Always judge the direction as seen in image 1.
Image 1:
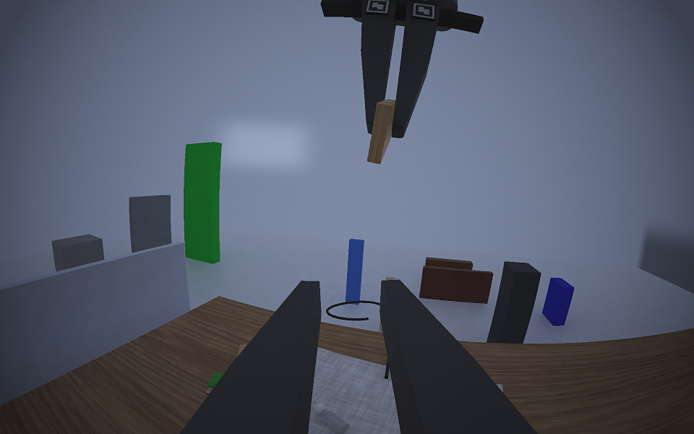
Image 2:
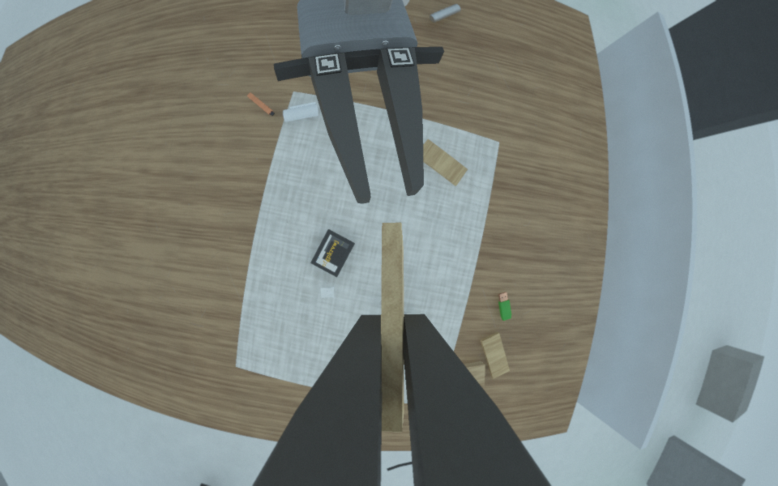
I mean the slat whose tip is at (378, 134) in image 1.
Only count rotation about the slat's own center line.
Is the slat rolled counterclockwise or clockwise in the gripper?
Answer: clockwise
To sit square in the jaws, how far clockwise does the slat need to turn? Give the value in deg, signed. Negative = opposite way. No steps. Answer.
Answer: -3.9
